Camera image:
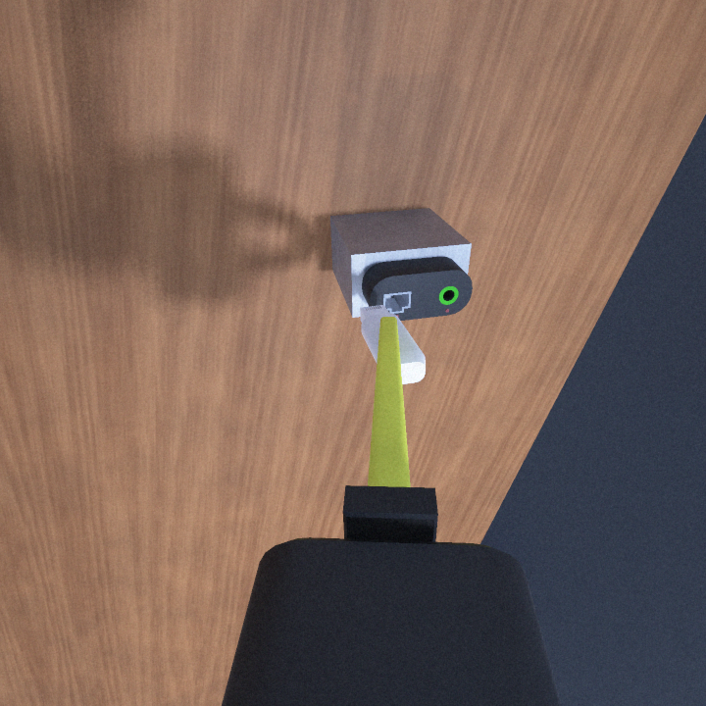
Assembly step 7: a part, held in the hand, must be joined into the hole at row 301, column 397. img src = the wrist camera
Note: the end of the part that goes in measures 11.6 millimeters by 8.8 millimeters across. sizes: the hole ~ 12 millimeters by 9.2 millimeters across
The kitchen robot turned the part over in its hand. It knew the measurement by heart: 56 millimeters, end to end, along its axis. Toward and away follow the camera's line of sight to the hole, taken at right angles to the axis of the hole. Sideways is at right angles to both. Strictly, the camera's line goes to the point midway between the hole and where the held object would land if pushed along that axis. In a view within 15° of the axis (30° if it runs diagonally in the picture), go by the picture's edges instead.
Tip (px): (371, 312)
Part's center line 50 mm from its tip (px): (403, 365)
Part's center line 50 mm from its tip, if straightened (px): (401, 371)
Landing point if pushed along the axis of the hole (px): (367, 302)
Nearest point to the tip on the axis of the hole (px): (403, 310)

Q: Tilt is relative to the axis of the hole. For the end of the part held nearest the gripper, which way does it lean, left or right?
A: right

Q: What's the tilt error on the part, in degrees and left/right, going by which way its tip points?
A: 2° left

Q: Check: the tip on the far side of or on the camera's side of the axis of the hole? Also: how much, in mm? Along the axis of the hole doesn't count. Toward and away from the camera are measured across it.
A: Camera's side, 8 mm

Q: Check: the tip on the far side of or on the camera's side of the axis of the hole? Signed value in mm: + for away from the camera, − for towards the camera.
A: -8

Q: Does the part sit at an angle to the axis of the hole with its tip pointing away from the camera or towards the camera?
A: Away

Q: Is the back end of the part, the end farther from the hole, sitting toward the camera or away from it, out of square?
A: Toward the camera

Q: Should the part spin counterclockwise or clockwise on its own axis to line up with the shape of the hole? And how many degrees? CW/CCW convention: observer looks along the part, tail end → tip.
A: 0 degrees
